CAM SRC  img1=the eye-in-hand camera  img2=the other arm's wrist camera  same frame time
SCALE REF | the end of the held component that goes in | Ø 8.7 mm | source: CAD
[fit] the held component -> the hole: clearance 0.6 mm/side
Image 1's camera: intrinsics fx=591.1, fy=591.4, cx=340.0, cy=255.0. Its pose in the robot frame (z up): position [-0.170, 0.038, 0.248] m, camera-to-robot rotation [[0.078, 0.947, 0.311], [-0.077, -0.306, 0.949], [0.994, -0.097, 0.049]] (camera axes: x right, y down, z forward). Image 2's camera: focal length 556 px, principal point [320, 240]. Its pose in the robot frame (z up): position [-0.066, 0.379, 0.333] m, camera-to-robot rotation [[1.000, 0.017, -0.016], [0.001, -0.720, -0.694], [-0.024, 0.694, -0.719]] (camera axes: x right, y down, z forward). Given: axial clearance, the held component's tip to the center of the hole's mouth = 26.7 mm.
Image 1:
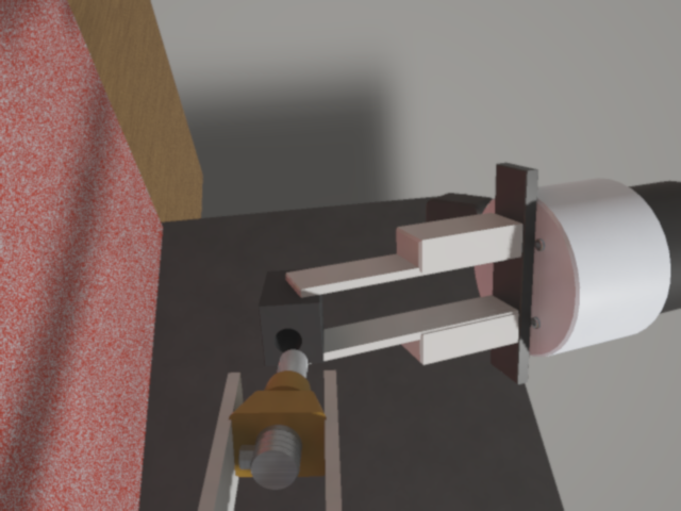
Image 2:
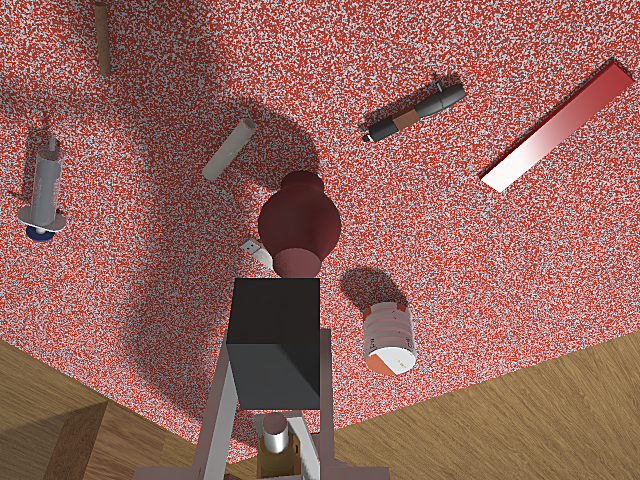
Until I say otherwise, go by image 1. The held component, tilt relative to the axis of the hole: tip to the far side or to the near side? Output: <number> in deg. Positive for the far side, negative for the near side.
+1
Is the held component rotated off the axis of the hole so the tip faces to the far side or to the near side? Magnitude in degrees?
far side, 1°
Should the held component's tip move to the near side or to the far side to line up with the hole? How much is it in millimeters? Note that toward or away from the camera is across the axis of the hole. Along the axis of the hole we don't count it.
far side, 6.4 mm
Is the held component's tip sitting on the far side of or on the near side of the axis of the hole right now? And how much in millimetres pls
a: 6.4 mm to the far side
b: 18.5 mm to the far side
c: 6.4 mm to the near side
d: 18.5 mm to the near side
c
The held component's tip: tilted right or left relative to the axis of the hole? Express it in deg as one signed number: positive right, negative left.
+2
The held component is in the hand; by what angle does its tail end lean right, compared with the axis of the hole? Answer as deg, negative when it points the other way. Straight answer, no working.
-2
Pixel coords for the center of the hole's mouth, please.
[288, 341]
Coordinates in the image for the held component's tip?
[293, 361]
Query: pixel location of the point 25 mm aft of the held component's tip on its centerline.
[285, 405]
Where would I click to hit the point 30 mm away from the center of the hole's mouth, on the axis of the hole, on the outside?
[282, 384]
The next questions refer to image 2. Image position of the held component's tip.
[274, 423]
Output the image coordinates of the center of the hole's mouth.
[289, 374]
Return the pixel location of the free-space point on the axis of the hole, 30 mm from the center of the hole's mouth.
[292, 417]
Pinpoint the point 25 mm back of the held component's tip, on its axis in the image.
[277, 450]
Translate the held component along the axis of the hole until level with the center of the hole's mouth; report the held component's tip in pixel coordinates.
[269, 384]
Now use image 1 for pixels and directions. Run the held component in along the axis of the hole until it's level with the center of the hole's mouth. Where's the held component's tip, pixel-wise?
[297, 325]
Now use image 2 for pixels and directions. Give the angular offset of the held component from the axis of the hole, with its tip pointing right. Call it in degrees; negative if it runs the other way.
+1
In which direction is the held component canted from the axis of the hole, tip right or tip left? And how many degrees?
right, 1°
